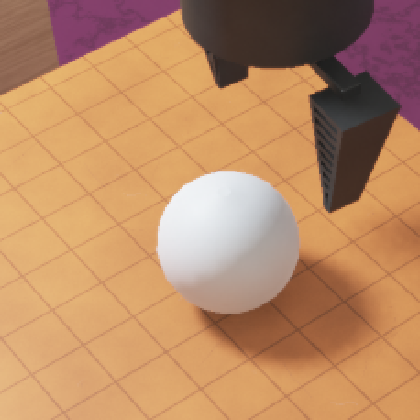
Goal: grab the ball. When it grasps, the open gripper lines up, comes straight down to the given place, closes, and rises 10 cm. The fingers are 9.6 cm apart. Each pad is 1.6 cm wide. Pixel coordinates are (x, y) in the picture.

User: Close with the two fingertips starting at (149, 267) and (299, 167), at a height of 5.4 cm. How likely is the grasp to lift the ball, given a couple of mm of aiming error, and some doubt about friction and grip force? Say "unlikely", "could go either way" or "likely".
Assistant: could go either way
